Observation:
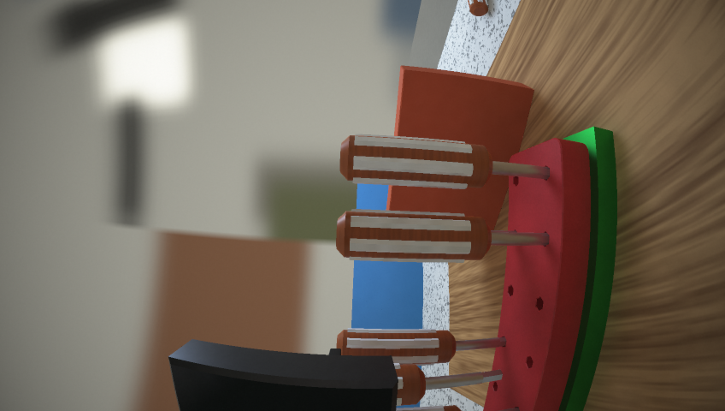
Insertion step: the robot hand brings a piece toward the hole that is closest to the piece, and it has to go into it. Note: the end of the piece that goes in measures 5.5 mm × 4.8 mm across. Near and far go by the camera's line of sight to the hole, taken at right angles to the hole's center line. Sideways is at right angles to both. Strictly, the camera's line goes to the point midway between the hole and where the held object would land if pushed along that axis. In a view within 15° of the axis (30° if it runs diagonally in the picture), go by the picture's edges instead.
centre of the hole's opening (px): (529, 362)
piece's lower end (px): (500, 374)
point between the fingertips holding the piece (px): (336, 379)
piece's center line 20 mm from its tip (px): (459, 380)
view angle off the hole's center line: 58°
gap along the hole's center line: 16.1 mm
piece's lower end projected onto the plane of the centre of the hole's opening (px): (530, 369)
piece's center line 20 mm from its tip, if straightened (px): (458, 379)
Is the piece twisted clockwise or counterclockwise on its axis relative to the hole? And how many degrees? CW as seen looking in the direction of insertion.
Hard to tell from this view: somewhere between 8° clockwise and 31° counterclockwise. I'd look again from closer, or from another side.
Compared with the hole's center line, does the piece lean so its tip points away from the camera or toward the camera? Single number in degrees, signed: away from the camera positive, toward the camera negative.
2
